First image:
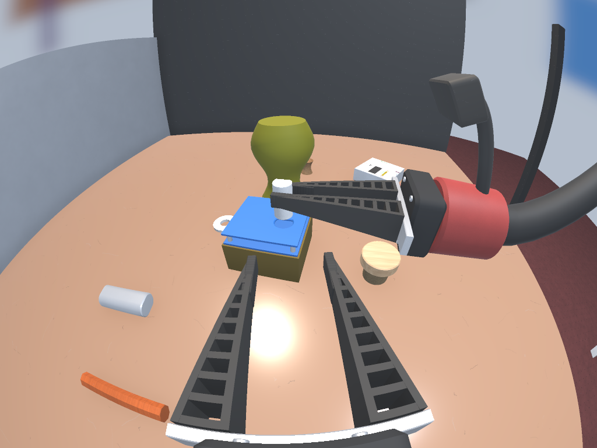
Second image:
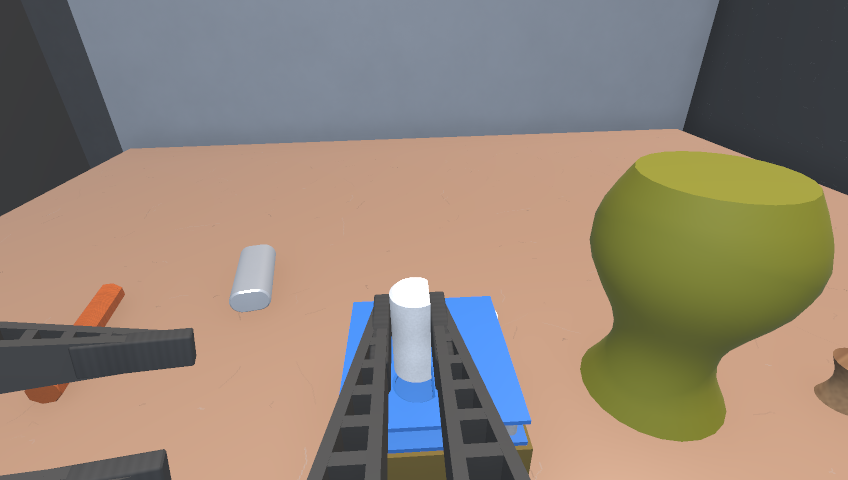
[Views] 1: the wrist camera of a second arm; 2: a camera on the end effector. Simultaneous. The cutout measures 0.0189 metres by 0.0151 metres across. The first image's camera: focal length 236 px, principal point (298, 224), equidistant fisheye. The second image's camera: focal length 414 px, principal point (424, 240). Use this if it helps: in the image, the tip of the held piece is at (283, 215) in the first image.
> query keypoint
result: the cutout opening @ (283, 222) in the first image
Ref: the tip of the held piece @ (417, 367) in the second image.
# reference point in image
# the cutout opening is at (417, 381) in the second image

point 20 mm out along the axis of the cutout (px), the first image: (282, 205)
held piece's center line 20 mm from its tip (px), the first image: (282, 198)
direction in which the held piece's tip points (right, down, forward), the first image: [0.00, 0.79, 0.61]
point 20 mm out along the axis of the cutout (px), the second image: (416, 344)
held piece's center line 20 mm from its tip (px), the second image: (415, 327)
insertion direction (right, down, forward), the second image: [0.01, 0.88, 0.48]
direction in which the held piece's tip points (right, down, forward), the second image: [0.02, 0.88, 0.48]
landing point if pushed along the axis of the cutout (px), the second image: (417, 382)
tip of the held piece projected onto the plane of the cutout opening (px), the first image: (284, 222)
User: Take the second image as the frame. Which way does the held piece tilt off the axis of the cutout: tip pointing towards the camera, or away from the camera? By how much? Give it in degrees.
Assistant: 0°
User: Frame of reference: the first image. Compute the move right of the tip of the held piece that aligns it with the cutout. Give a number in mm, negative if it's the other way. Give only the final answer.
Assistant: -0.3
